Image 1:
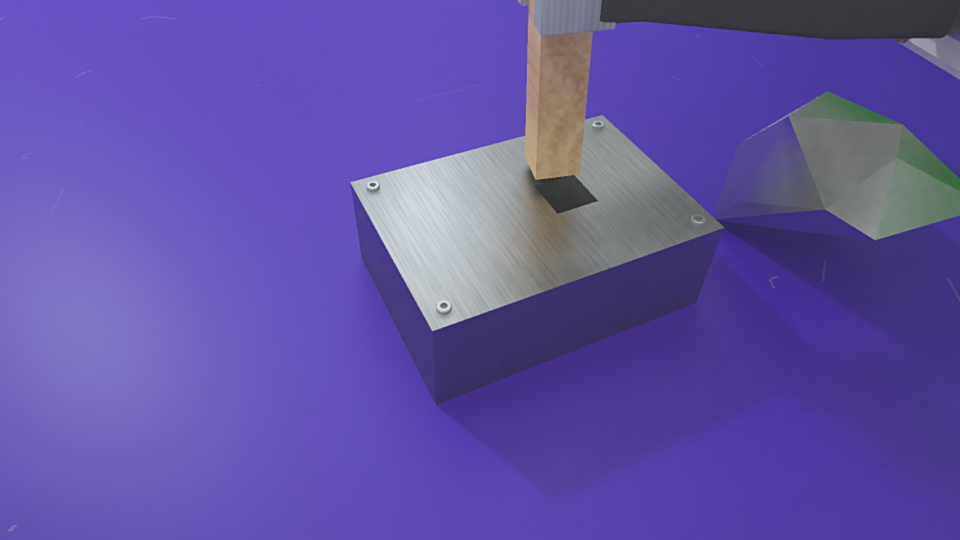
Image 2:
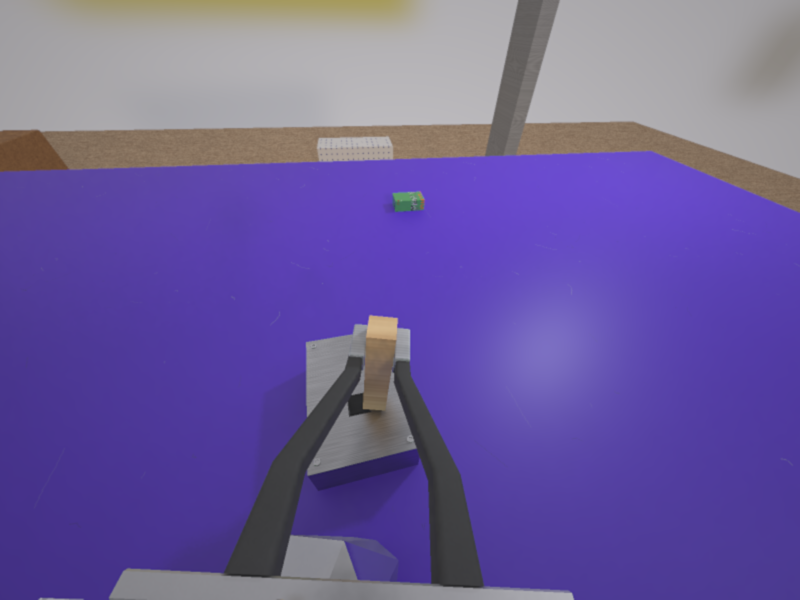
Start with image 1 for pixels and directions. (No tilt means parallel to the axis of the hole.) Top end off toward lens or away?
away
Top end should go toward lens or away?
toward
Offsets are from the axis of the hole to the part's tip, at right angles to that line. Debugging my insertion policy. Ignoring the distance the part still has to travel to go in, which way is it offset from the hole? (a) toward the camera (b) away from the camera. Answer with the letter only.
b
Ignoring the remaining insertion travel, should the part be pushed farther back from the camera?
No.
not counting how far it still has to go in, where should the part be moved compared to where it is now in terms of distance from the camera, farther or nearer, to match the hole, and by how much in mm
nearer, 9.3 mm
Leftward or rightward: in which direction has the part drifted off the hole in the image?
Leftward
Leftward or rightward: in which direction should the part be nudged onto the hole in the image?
Rightward
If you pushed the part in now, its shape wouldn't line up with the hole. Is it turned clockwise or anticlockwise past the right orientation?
It's turned clockwise past it.
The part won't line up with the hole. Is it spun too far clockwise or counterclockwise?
It's spun 15° too far clockwise.
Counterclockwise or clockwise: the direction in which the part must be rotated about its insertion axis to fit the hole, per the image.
counterclockwise
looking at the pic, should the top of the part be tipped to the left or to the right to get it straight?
right
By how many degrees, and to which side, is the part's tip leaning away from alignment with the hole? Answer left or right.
3 degrees, right
